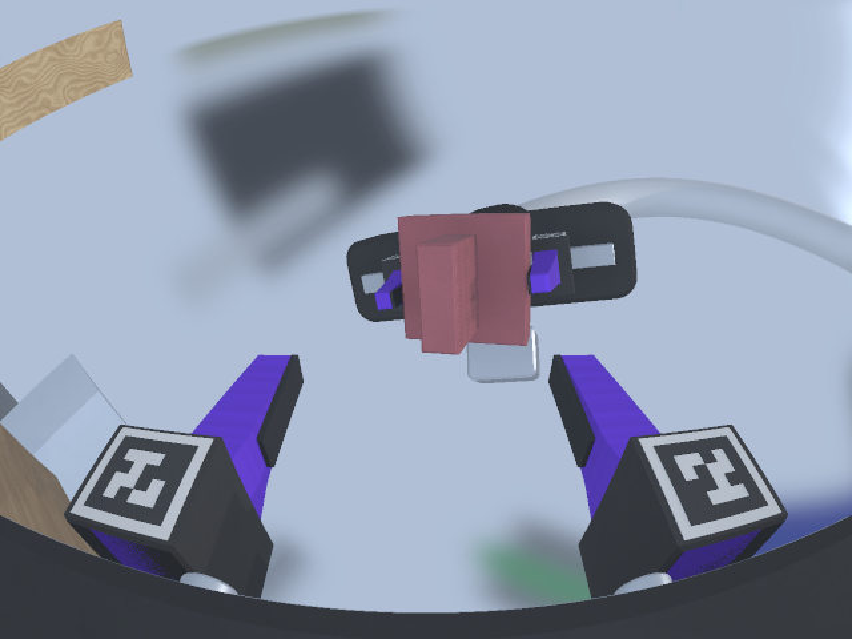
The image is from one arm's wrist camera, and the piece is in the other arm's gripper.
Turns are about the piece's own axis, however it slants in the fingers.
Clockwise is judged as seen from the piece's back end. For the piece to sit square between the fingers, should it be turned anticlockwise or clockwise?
Clockwise

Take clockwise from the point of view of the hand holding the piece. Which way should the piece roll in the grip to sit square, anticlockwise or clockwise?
Clockwise

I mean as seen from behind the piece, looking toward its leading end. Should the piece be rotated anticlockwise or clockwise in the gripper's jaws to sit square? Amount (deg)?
7.7 degrees clockwise
